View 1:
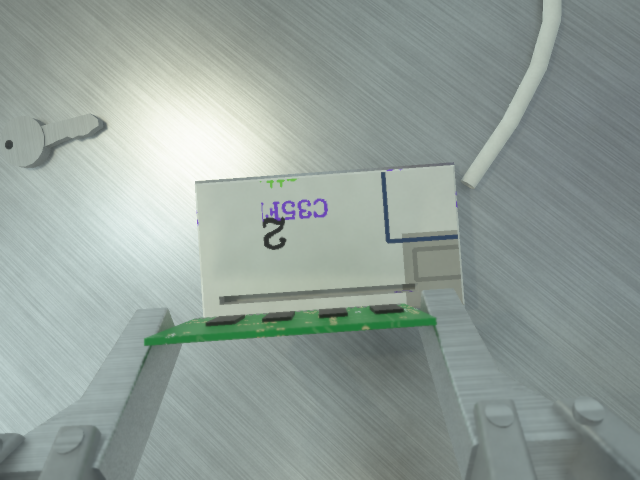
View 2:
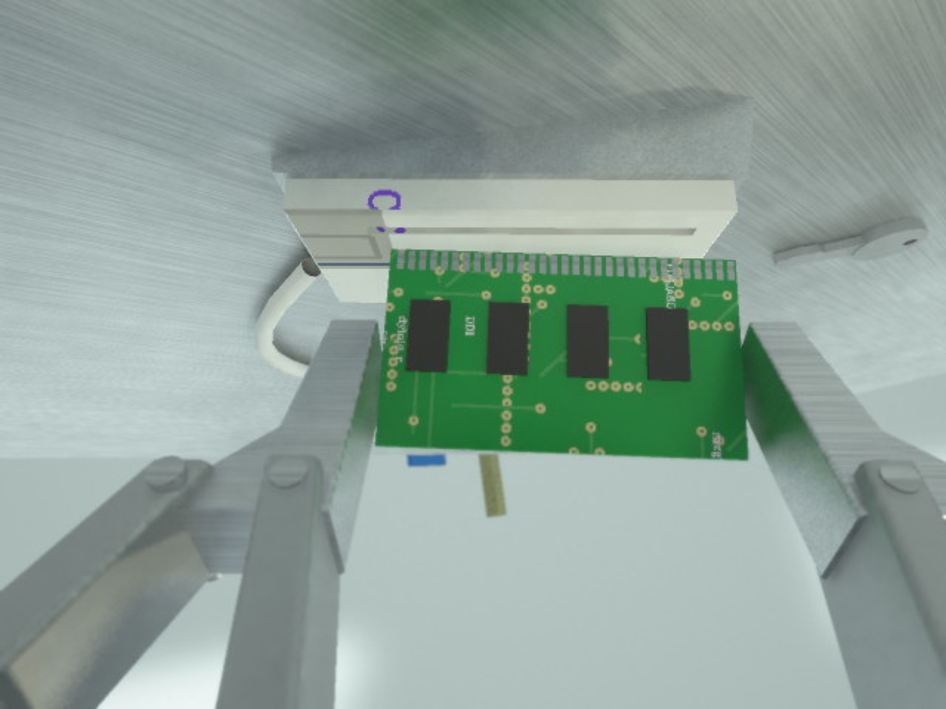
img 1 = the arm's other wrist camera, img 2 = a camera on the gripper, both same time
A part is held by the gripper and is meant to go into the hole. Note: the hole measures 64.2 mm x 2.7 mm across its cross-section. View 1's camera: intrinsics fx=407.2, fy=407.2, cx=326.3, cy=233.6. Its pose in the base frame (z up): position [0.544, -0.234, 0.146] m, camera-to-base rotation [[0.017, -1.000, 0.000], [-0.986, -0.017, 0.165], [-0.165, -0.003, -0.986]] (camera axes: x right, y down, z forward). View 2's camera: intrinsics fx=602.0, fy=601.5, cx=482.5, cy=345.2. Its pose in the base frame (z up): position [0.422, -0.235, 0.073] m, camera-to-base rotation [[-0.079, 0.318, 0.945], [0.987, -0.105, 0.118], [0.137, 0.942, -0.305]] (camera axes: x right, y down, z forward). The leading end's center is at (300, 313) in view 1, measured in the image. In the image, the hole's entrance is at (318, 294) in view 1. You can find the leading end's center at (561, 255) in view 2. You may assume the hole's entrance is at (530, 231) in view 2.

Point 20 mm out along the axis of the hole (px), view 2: (531, 327)
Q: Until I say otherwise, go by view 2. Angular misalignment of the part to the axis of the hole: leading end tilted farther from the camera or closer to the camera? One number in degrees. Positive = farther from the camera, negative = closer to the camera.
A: -3.6
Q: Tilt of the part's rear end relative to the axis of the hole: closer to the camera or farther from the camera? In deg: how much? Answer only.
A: Farther, 3.6 degrees
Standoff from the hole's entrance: 7 mm
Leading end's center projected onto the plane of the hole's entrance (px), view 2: (560, 219)
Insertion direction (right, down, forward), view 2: [0.01, -0.95, 0.31]
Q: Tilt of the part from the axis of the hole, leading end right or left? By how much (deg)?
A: Right, 2.1 degrees
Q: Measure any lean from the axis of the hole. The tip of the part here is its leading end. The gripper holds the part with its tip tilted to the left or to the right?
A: The tip is tilted to the right.
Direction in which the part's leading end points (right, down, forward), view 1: [-0.01, 0.08, 1.00]
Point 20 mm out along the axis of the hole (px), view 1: (315, 303)
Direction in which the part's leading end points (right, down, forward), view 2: [0.04, -0.97, 0.24]
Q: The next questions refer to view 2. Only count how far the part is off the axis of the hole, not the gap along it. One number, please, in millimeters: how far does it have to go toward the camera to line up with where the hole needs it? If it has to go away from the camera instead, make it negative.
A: -4 mm
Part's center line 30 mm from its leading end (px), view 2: (560, 417)
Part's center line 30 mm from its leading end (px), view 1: (293, 327)
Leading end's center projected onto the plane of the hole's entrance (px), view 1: (302, 309)
